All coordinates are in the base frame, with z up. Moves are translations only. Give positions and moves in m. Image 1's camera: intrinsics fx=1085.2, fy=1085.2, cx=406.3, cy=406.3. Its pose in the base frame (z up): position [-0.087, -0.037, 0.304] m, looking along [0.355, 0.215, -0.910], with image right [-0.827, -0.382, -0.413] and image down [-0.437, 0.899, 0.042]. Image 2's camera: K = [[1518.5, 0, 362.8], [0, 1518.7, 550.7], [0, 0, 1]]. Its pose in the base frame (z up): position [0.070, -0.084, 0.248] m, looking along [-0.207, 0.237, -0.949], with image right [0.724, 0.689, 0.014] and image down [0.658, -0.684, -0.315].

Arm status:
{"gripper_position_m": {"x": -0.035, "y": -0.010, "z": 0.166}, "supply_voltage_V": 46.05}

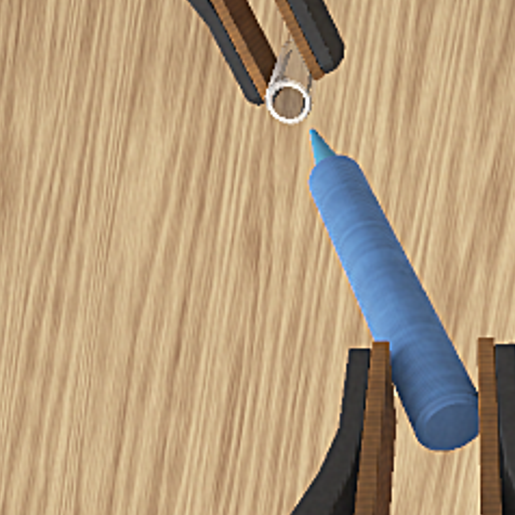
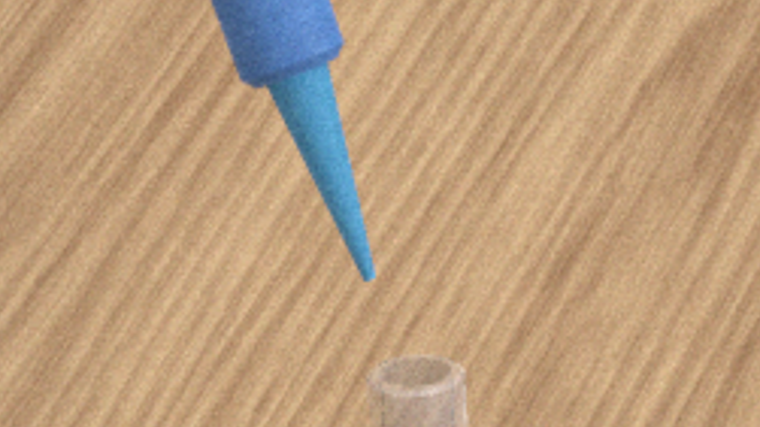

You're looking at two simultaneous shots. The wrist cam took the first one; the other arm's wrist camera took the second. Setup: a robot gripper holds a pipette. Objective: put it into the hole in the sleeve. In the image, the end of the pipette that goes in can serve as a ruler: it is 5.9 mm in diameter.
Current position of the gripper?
{"x": -0.035, "y": -0.010, "z": 0.166}
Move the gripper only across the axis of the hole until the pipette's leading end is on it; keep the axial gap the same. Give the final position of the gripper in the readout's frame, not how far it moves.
{"x": -0.030, "y": -0.010, "z": 0.169}
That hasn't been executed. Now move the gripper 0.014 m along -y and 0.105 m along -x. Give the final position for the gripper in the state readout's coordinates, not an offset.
{"x": -0.140, "y": -0.024, "z": 0.166}
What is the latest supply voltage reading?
46.05 V
